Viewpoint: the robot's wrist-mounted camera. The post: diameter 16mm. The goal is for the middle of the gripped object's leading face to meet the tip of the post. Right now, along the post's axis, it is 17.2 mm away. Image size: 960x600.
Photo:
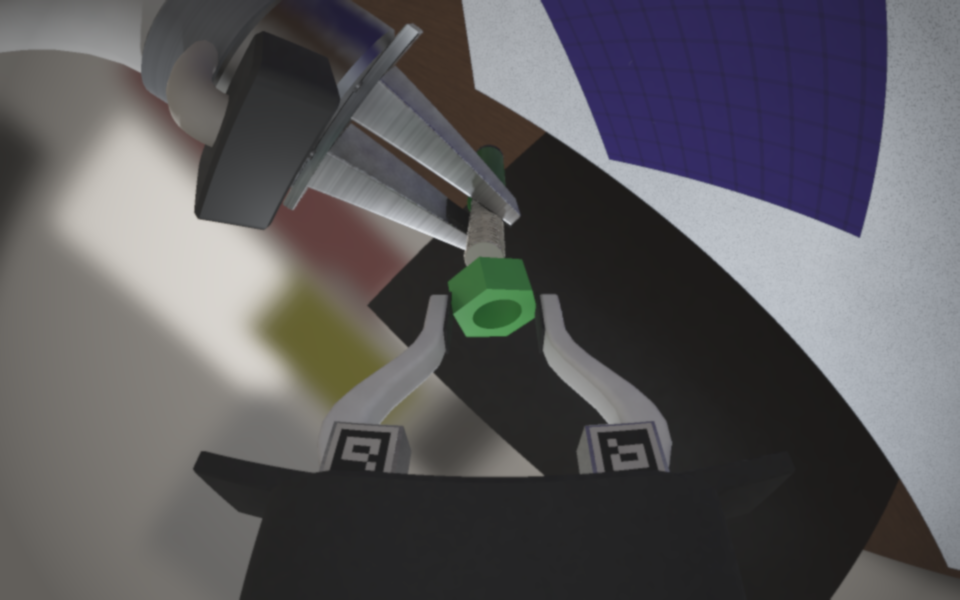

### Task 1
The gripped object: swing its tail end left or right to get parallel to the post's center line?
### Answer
left

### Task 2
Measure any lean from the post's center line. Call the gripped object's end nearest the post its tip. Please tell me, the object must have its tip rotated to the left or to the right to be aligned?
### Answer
To the right.

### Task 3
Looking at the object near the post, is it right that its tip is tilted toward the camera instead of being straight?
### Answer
Yes

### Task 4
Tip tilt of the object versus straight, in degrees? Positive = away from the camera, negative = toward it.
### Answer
-16°

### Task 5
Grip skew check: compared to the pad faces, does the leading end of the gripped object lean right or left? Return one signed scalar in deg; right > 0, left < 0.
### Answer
-11

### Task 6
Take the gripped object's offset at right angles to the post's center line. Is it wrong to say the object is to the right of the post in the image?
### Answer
No

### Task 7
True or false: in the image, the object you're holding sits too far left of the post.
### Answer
False

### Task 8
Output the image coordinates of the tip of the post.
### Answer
[484, 259]

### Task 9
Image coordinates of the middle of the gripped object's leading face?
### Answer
[489, 282]

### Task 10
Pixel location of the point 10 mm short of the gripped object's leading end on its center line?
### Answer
[495, 306]

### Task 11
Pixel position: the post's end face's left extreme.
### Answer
[465, 258]

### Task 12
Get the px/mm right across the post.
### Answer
2.6

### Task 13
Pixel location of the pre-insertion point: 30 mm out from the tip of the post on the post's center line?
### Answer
[482, 307]

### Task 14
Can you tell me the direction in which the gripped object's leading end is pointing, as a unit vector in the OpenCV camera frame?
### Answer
[-0.18, -0.79, 0.59]

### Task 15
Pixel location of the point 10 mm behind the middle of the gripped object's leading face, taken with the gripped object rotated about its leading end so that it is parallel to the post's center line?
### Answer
[489, 300]
